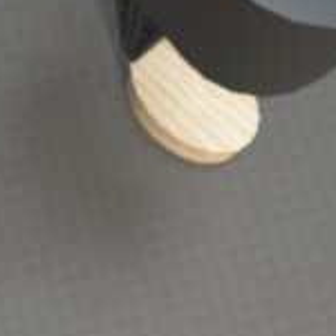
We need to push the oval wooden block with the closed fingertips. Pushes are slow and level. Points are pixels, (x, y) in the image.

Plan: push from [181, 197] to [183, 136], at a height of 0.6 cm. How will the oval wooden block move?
It slides along with almost no turn.
